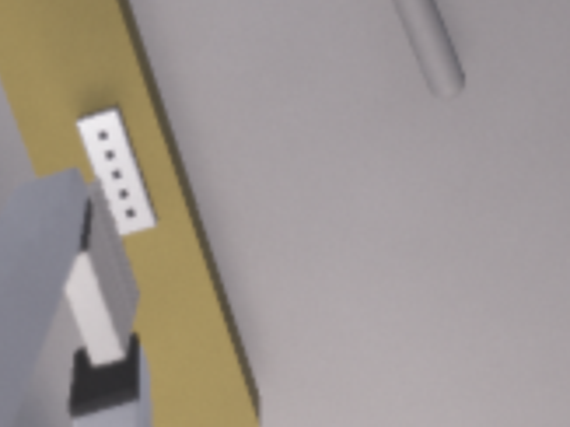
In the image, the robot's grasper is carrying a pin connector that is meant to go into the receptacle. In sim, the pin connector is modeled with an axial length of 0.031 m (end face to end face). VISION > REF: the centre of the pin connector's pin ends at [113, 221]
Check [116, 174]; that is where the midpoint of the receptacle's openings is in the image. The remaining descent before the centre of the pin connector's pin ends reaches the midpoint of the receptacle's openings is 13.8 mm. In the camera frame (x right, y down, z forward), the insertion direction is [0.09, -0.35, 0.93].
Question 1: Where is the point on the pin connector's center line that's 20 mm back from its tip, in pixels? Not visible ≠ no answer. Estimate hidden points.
[97, 268]
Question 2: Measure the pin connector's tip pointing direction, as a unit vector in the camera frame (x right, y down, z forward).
[0.09, -0.34, 0.94]
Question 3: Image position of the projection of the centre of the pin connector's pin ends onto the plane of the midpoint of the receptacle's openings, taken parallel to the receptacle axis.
[122, 193]
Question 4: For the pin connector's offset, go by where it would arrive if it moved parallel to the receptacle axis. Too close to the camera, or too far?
Too far.
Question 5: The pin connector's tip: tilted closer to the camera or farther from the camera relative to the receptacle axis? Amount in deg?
1 degree farther
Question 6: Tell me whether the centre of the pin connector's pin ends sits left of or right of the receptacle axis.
right
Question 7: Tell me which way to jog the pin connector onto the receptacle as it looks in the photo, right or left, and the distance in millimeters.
Left, 1.8 millimeters
